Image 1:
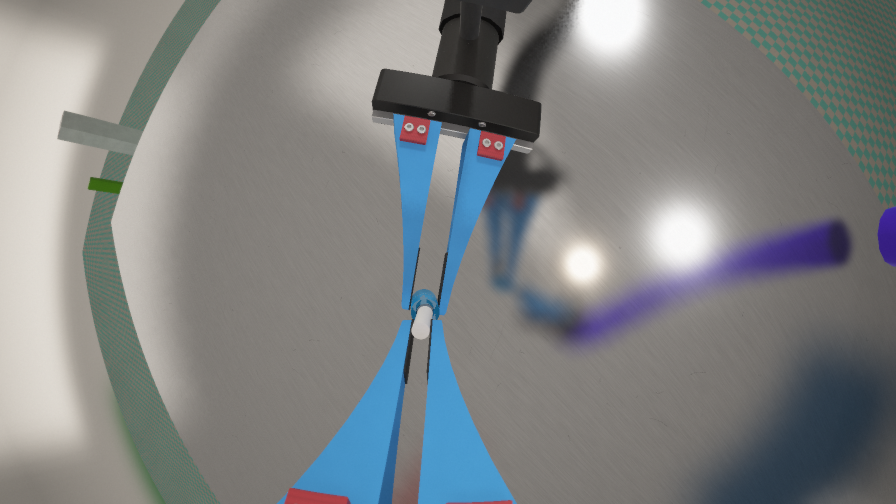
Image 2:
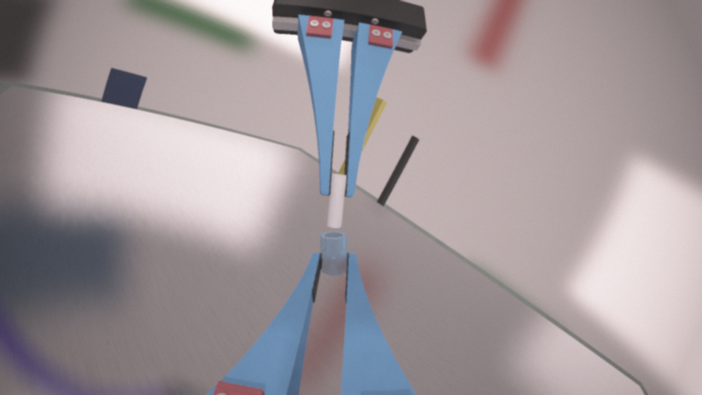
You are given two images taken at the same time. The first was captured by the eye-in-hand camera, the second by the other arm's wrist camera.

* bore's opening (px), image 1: (425, 312)
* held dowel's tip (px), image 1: (425, 313)
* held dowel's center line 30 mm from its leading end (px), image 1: (420, 330)
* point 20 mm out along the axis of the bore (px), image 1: (426, 323)
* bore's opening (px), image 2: (333, 234)
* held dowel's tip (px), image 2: (334, 225)
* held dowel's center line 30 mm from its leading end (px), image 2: (339, 176)
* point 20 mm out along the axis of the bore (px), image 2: (333, 202)
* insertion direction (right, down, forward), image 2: [0.00, 0.99, 0.17]
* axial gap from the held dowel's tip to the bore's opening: 6.2 mm
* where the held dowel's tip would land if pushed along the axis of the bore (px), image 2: (334, 235)
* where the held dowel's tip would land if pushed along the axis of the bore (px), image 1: (424, 310)

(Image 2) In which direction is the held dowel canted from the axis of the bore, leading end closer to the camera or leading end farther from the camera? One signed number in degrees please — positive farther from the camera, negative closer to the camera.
+1

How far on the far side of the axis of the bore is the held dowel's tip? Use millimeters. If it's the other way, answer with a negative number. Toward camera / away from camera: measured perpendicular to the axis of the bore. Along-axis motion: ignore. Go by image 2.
-1.3

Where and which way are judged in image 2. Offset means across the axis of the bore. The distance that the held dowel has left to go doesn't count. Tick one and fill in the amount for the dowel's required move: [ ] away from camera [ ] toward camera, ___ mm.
Away from camera, 1.3 mm

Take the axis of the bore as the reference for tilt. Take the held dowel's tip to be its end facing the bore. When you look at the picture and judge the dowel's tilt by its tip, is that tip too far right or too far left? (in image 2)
The tip is too far left.

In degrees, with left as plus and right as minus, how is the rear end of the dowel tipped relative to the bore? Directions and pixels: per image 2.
-6°

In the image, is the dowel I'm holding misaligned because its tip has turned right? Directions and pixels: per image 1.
Yes

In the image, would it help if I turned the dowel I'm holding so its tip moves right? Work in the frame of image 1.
No
